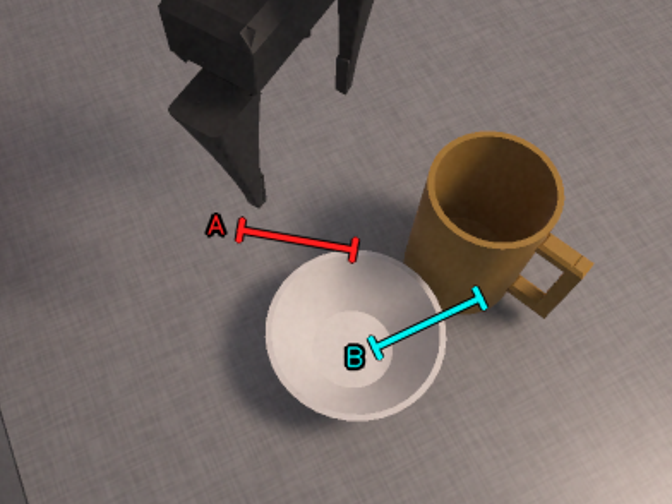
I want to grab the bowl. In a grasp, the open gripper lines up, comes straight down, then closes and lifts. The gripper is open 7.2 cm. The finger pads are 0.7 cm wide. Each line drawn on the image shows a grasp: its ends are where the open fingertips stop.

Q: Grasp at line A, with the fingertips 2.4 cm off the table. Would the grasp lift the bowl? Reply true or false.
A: false
